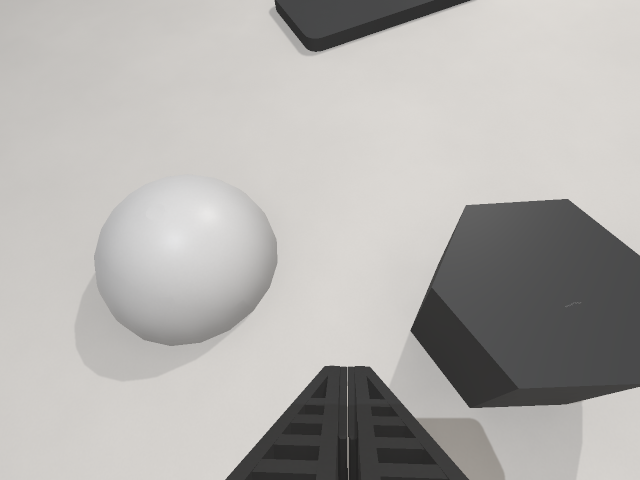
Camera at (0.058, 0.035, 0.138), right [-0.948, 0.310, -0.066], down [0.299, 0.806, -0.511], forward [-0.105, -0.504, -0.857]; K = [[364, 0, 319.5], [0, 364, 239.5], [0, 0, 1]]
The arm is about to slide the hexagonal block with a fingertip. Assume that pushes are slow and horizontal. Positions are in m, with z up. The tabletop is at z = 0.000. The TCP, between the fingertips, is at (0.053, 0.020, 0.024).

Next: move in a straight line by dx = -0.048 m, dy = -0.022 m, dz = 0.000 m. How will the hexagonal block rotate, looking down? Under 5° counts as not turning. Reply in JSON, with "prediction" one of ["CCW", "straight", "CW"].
{"prediction": "CW"}

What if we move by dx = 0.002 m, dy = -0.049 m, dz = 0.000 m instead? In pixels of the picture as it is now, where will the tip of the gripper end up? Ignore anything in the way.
(293, 254)
